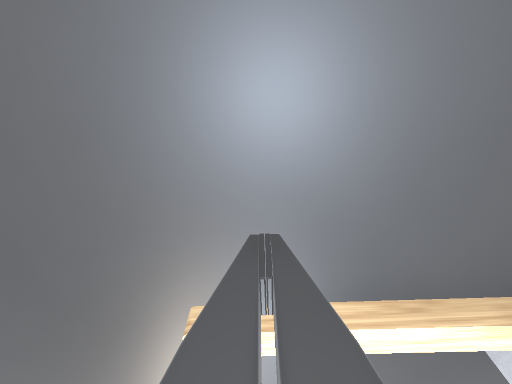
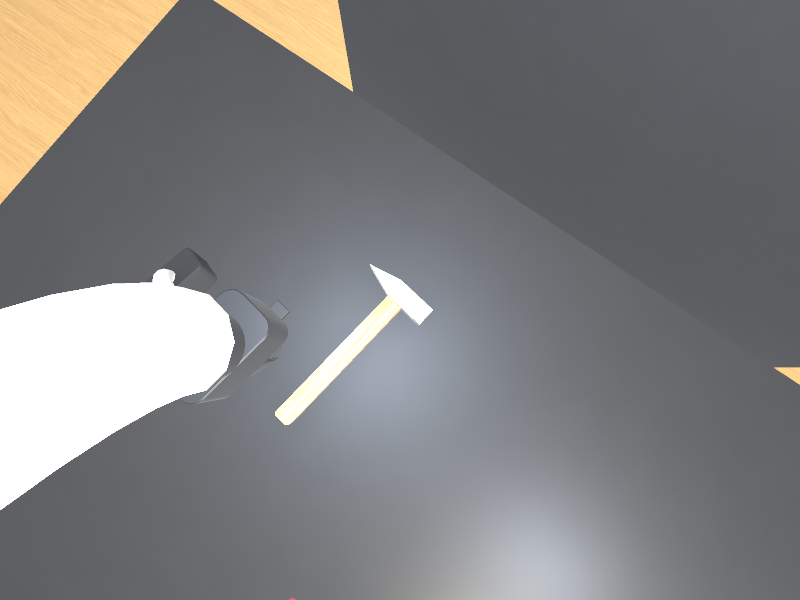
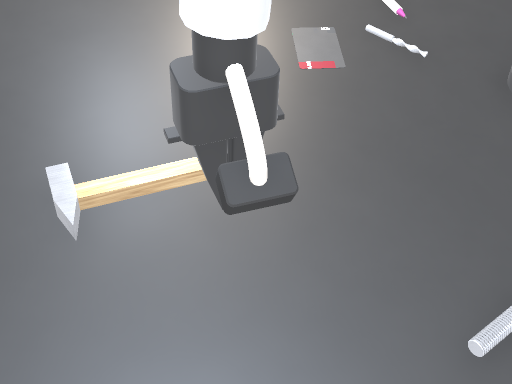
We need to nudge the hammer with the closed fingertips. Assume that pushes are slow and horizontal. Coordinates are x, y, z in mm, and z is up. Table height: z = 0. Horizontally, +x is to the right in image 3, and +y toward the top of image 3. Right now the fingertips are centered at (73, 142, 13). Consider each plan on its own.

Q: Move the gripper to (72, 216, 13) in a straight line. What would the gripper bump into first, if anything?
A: The hammer

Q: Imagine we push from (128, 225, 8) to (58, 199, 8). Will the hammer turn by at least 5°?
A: No.

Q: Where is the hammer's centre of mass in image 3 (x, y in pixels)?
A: (76, 193)

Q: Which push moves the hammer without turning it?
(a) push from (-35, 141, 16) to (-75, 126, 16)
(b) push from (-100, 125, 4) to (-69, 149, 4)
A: (b)

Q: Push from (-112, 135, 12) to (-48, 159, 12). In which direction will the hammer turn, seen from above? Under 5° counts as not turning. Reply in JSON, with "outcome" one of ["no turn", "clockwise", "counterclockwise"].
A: {"outcome": "no turn"}

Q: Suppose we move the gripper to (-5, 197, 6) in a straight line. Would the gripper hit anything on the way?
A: Yes

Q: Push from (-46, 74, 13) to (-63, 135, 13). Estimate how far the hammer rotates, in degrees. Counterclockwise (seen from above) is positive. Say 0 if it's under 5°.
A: -9

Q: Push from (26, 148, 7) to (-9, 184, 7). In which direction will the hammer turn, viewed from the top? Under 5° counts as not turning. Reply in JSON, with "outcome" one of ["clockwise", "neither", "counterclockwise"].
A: {"outcome": "counterclockwise"}

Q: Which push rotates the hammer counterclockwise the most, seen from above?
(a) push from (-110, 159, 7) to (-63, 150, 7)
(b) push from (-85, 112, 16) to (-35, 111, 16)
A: (b)

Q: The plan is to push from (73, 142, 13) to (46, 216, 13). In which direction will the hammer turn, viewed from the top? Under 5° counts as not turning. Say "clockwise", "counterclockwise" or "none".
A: counterclockwise

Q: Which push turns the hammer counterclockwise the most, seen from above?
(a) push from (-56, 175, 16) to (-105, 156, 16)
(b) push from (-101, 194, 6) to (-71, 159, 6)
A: (a)

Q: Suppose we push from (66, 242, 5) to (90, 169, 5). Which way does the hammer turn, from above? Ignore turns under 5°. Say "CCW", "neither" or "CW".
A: CW

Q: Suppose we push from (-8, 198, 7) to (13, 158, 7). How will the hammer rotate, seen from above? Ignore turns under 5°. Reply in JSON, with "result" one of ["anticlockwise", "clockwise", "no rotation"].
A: {"result": "clockwise"}

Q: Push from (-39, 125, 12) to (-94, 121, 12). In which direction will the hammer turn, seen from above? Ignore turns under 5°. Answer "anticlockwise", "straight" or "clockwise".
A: clockwise
